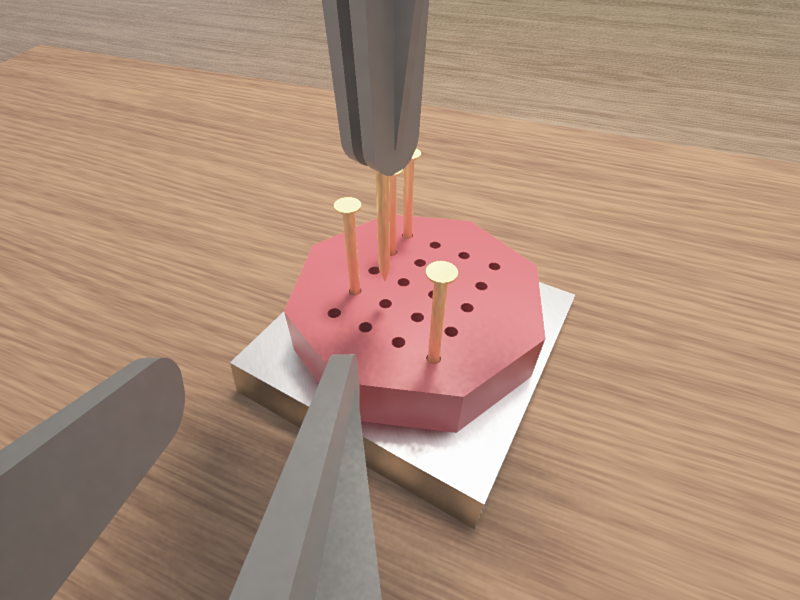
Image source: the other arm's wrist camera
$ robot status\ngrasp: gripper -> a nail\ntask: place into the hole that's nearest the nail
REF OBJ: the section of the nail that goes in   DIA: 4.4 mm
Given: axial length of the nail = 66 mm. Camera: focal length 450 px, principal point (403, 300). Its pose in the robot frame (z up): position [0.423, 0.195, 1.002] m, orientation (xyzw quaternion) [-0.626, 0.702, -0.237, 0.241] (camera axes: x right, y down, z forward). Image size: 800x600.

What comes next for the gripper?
It's lined up and straight, so push it straight in.
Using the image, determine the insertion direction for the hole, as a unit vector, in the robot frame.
[-0.09, 0.06, -0.99]
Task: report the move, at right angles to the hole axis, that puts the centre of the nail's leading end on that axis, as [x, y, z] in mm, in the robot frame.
[0.0, 0.0, 0.0]
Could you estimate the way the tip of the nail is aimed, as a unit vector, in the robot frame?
[-0.09, 0.06, -0.99]
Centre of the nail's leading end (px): (384, 280)
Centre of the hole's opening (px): (385, 303)
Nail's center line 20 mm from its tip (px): (383, 240)
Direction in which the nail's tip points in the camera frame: [-0.01, 0.70, 0.71]
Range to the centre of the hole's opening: 18.9 cm
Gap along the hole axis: 13.0 mm
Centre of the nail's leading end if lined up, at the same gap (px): (384, 280)
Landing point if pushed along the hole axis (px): (385, 303)
